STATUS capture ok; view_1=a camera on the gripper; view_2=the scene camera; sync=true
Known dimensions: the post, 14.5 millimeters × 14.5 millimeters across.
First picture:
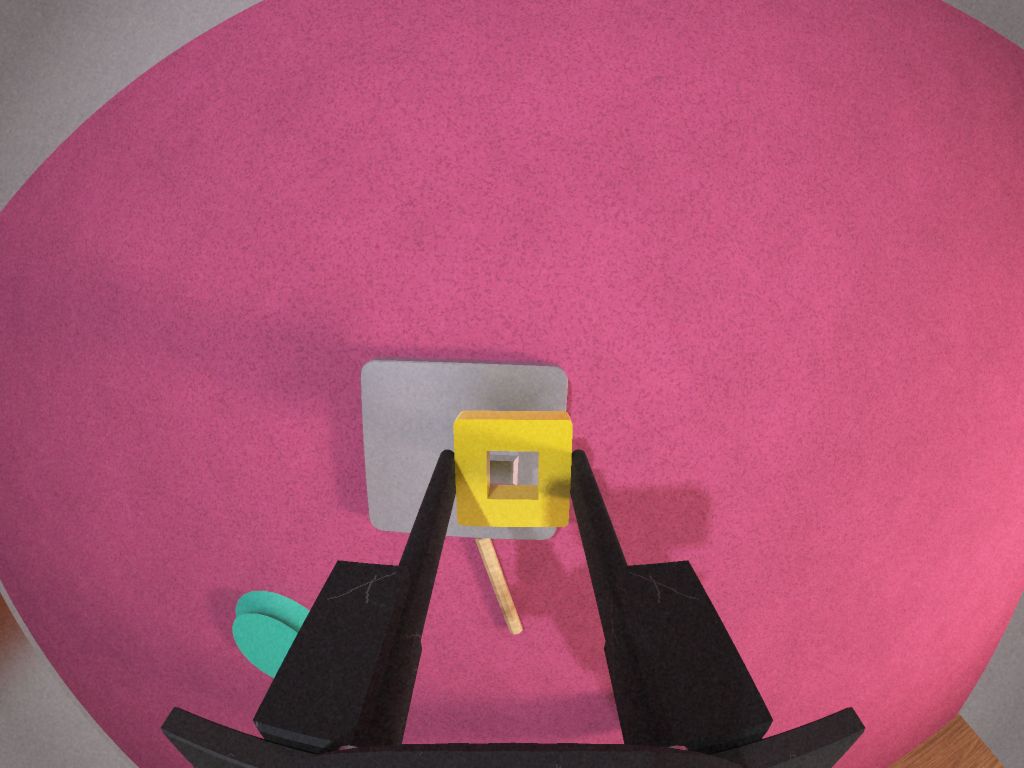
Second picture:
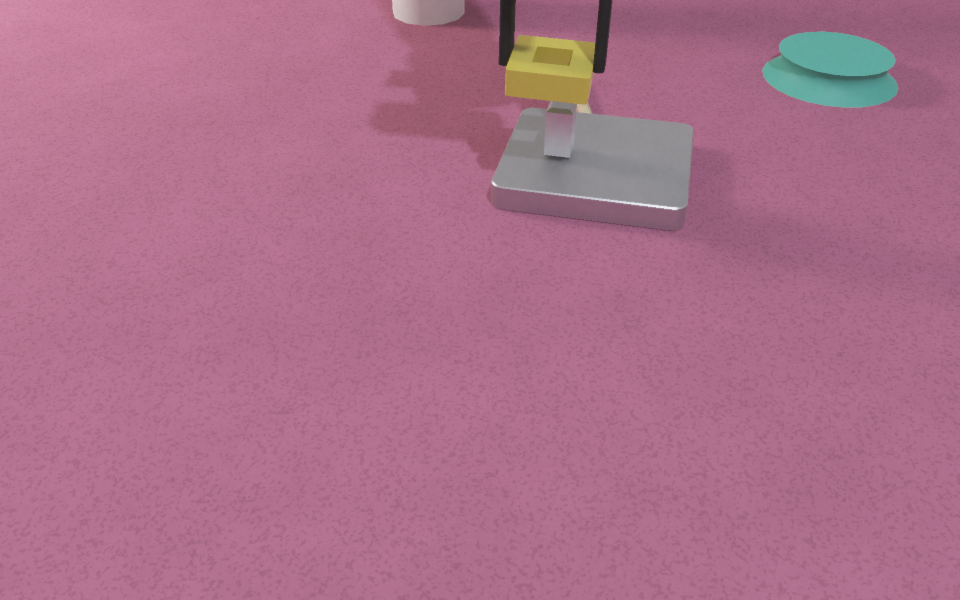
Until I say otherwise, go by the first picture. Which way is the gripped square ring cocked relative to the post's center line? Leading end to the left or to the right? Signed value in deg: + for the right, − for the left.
2

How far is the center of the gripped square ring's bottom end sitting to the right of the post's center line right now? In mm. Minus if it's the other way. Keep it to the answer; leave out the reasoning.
5.1

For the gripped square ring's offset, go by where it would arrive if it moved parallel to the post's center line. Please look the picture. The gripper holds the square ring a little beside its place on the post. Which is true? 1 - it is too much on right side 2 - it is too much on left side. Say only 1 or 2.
1

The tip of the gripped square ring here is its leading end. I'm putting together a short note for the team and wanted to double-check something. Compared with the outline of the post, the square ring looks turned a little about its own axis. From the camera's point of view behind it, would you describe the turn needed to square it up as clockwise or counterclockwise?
Clockwise

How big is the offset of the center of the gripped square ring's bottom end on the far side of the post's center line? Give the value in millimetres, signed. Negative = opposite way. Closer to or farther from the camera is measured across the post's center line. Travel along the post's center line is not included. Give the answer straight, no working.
-11.3

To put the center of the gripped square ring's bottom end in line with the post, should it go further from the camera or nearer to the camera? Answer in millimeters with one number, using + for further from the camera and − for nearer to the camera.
11.3
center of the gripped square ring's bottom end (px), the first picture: (513, 462)
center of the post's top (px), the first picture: (501, 472)
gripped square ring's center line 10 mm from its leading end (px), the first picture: (513, 471)
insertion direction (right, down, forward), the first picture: [0.00, -0.20, 0.98]
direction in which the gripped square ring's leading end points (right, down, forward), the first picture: [0.03, -0.17, 0.99]
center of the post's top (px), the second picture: (561, 104)
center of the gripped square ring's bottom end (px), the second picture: (550, 81)
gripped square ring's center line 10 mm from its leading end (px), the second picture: (552, 63)
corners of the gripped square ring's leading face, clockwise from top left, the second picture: (517, 59), (594, 68), (587, 105), (504, 96)
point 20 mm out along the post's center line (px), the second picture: (564, 68)
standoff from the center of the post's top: 17.3 mm
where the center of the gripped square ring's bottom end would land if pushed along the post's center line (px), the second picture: (549, 112)
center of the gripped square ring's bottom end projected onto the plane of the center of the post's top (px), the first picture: (513, 447)
